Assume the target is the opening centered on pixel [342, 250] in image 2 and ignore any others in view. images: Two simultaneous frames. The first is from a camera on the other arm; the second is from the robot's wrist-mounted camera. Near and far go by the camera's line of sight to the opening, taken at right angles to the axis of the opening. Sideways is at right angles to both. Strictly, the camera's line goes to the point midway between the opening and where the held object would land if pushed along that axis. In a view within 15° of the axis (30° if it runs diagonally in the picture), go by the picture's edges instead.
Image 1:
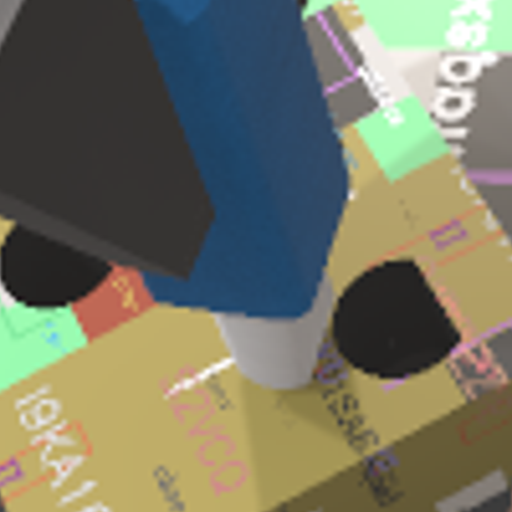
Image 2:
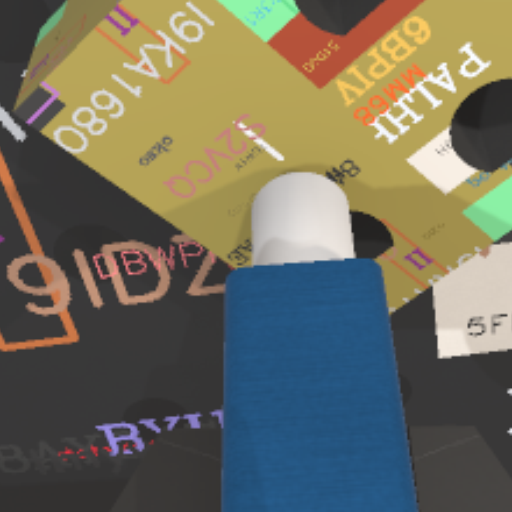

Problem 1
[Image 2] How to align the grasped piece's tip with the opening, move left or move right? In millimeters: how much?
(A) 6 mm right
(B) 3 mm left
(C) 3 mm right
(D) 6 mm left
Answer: A

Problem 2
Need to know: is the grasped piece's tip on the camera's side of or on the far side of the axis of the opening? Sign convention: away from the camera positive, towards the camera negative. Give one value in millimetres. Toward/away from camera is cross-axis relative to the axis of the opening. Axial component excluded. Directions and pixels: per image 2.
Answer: -11

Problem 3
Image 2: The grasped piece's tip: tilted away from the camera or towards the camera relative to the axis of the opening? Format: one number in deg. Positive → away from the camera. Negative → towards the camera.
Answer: -1

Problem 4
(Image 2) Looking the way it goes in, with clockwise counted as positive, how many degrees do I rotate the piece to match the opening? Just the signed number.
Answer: -41

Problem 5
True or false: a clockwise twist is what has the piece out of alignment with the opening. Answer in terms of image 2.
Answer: True

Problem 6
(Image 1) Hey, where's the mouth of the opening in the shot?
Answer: (399, 317)

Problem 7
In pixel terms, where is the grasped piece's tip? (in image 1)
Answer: (290, 337)

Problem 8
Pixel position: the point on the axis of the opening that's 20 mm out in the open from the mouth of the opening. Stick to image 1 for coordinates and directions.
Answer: (367, 226)

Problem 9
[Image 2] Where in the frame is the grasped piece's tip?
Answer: (300, 208)

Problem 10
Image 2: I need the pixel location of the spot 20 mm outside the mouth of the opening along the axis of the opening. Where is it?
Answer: (350, 341)

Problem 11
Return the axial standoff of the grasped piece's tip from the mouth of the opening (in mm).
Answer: 3

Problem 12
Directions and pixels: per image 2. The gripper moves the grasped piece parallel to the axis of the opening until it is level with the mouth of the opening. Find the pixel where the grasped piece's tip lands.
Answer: (299, 196)

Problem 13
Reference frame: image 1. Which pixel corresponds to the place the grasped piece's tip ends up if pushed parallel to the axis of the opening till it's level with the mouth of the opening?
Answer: (295, 349)
